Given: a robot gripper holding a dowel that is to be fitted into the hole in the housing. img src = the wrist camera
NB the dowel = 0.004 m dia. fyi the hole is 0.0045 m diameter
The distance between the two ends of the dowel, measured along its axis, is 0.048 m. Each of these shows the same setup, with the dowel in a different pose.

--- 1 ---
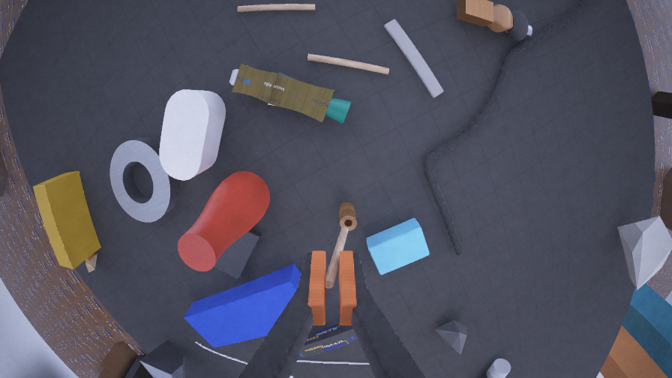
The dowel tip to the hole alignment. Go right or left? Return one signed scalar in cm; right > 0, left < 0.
0.25
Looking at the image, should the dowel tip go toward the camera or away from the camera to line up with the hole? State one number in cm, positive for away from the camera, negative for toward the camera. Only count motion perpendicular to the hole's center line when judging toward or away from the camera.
0.08
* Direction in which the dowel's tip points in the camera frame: [0.16, -0.31, 0.94]

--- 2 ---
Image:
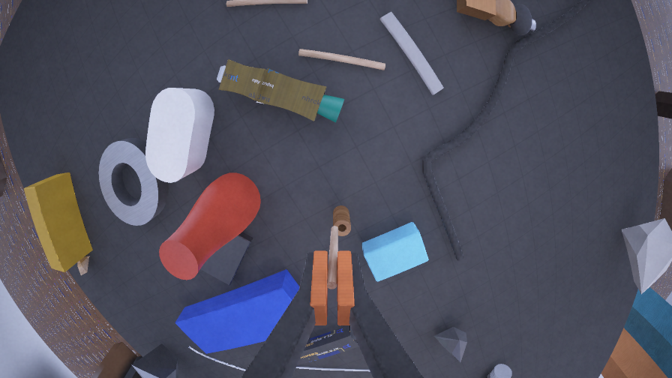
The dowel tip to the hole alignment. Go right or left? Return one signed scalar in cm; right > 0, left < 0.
0.41
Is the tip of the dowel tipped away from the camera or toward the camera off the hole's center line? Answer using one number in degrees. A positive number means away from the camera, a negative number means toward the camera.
-1
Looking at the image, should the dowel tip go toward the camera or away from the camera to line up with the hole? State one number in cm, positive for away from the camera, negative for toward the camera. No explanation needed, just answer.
-0.03
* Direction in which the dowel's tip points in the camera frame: [0.02, -0.32, 0.95]
